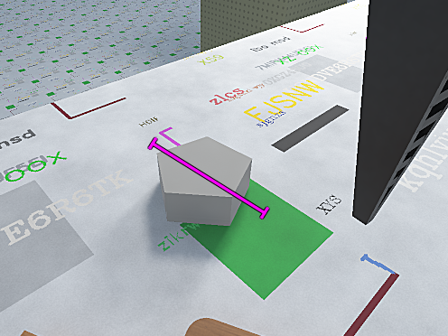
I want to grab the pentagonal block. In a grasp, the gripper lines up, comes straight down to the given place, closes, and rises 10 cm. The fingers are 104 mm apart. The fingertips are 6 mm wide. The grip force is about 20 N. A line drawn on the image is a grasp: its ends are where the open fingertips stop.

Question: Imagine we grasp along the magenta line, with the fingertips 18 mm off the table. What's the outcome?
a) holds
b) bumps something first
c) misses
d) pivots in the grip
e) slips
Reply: a
